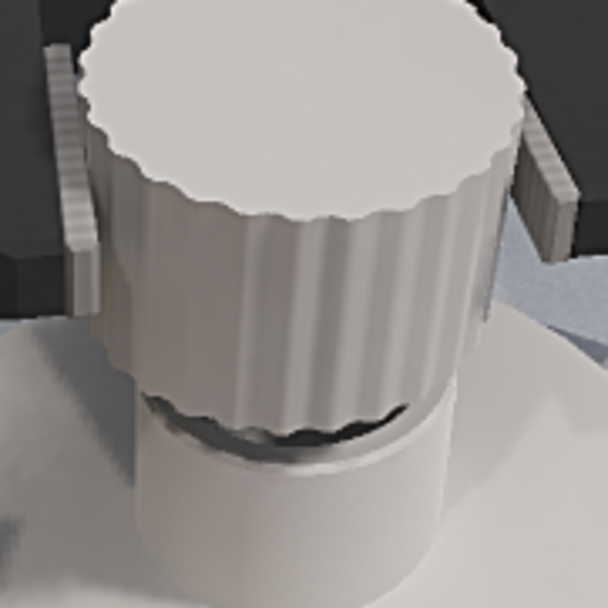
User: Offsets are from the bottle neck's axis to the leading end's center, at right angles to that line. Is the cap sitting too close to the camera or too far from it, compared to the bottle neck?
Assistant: Too close
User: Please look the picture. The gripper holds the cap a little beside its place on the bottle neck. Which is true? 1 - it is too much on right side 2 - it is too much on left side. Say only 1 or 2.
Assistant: 2
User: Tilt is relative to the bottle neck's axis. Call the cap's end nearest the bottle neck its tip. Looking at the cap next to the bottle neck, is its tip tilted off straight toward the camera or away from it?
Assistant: Its tip is tilted off away from the camera.
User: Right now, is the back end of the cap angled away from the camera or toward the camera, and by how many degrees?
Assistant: Toward the camera, 4 degrees
